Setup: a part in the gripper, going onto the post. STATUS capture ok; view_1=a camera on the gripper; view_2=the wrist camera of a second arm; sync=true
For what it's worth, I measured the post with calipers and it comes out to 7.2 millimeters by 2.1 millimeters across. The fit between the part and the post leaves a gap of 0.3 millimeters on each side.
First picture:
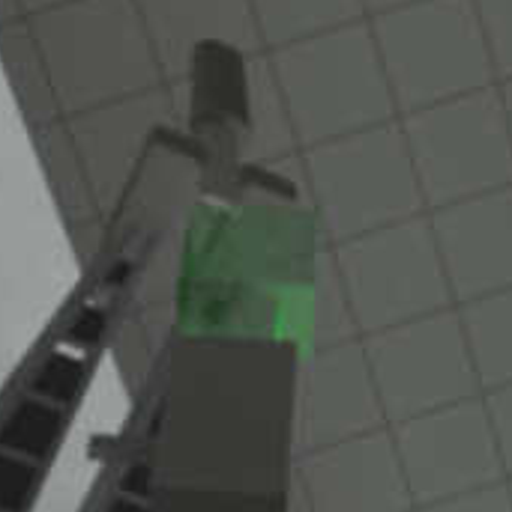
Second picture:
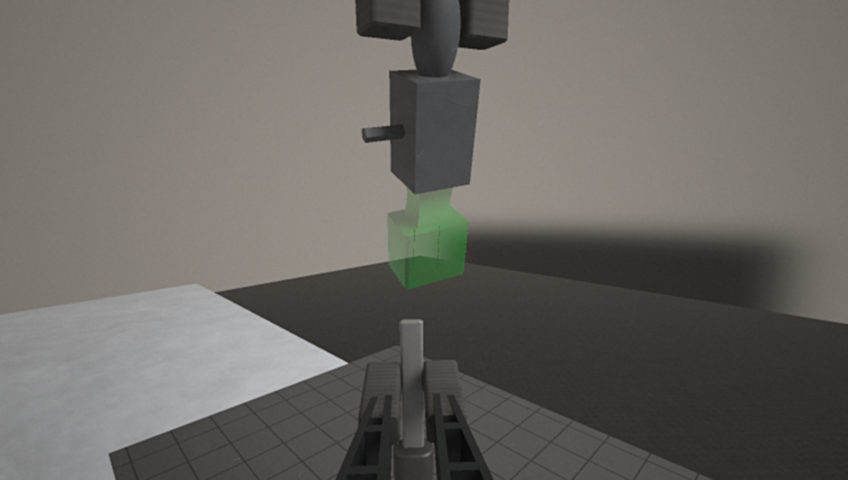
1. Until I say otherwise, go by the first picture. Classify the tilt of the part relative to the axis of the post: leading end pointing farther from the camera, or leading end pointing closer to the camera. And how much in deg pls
17° closer
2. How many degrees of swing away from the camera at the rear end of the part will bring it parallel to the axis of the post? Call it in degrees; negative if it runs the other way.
-17
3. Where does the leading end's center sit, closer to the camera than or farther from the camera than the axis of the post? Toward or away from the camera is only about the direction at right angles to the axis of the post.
Farther
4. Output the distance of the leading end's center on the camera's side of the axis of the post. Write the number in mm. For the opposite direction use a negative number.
-1.0
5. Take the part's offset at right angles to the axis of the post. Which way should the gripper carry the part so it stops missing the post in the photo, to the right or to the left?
It should carry it to the left.
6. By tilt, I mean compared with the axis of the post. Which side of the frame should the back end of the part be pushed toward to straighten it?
Right
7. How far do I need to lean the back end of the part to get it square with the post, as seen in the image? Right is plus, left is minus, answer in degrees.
7°
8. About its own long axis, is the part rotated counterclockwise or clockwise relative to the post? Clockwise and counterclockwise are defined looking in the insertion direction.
Counterclockwise
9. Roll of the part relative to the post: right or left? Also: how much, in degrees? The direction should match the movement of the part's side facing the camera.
24° left
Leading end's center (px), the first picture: (254, 242)
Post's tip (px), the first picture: (222, 204)
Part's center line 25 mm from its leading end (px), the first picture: (240, 355)
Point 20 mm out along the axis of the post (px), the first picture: (224, 247)
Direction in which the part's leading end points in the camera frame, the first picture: [0.08, -0.59, 0.81]
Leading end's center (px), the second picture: (425, 269)
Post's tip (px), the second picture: (411, 320)
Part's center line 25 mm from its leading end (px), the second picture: (428, 193)
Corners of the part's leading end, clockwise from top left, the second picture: (387, 264), (442, 250), (464, 274), (405, 291)
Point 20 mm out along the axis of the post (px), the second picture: (410, 257)
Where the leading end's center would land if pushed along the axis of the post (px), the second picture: (425, 318)
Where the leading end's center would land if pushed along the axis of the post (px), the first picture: (251, 208)
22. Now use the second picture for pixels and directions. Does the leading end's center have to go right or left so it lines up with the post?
Left
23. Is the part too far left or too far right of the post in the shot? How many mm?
Right, 4.5 mm
